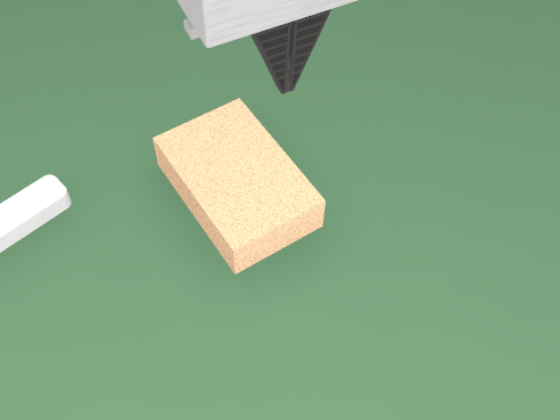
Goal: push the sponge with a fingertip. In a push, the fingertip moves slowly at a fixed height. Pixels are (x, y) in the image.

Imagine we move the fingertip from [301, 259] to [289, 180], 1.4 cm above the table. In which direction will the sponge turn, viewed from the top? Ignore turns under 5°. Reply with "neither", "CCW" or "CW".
CCW
